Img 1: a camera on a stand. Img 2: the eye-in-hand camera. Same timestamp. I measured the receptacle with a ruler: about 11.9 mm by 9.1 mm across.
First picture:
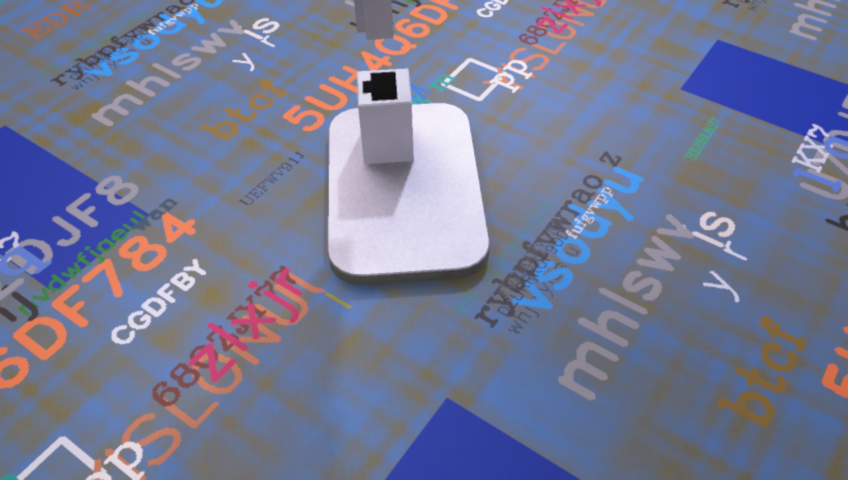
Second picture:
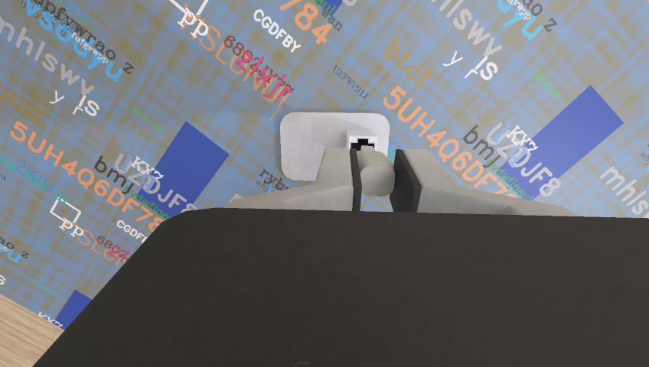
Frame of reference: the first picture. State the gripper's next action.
It's lined up and straight, so slide it straight in.
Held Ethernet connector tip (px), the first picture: (379,26)
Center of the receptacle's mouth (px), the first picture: (383,86)
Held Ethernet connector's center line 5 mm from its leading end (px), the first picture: (377,8)
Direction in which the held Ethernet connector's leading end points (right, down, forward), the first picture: [0.02, 0.65, 0.76]
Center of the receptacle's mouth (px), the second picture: (362,149)
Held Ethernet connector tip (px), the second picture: (366,157)
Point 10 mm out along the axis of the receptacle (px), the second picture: (364,153)
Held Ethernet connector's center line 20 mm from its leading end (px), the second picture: (371,169)
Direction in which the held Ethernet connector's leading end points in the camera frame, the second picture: [0.04, -0.31, 0.95]
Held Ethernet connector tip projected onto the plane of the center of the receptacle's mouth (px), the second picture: (362,149)
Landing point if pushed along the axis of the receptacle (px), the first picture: (383,86)
